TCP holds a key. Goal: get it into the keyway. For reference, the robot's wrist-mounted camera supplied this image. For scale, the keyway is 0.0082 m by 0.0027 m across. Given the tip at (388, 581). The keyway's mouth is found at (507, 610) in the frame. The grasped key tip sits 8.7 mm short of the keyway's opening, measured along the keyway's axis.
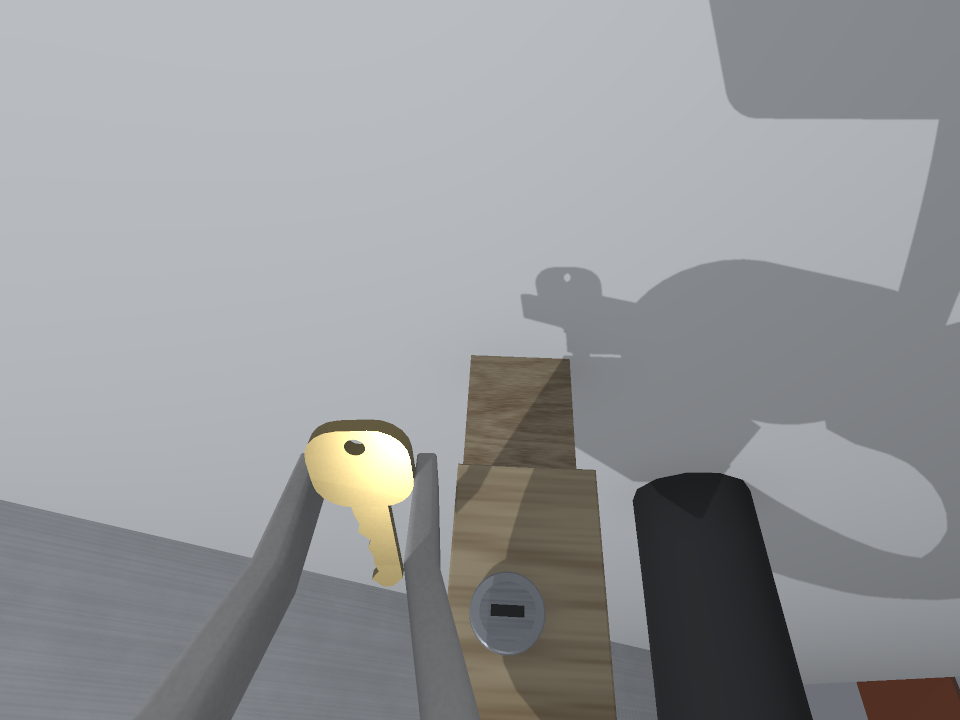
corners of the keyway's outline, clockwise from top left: (490, 603), (524, 605), (524, 617), (490, 615)
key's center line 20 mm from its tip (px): (375, 525)
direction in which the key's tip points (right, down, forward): [0.05, 0.84, 0.55]
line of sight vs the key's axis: 36 deg
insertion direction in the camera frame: [0.00, 0.60, 0.80]
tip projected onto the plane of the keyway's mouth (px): (393, 591)
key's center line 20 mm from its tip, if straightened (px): (375, 556)
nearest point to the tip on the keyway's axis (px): (509, 602)
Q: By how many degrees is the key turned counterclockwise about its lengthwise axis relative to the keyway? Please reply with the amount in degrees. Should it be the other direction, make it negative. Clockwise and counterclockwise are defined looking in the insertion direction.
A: 3
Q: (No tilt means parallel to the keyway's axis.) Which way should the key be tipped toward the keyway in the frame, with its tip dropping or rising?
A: rising
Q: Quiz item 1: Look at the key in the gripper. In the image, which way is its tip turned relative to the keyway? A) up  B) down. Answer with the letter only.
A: B
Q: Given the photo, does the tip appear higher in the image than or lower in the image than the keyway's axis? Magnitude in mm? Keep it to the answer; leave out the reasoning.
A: higher, 4.5 mm
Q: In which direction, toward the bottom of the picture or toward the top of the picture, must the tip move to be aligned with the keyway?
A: down
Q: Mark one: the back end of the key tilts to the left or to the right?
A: left
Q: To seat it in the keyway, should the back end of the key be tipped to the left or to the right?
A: right
